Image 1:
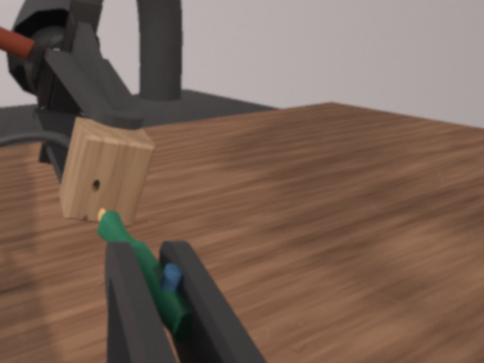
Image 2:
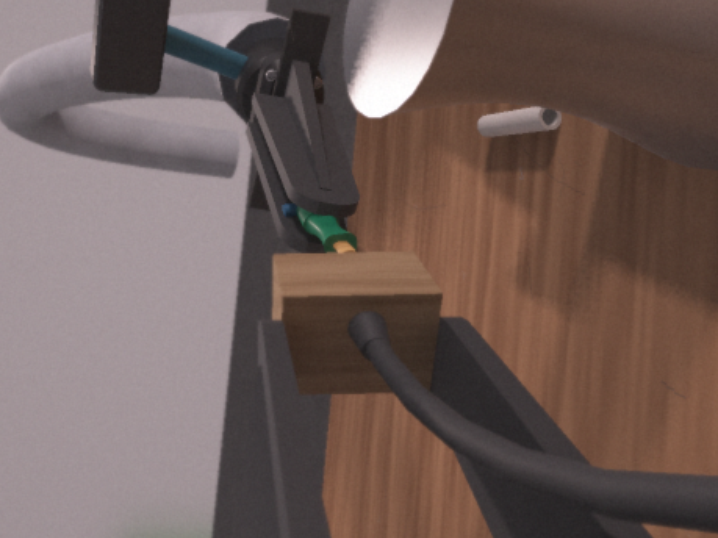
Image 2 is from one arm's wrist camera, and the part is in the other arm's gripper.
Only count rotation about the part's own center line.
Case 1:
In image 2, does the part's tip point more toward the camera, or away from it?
toward

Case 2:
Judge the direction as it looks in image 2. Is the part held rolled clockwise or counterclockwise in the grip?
counterclockwise

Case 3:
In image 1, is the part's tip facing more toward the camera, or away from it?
away

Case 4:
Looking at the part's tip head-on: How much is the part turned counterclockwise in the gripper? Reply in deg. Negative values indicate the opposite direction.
15

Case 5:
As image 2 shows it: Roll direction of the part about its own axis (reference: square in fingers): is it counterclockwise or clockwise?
counterclockwise
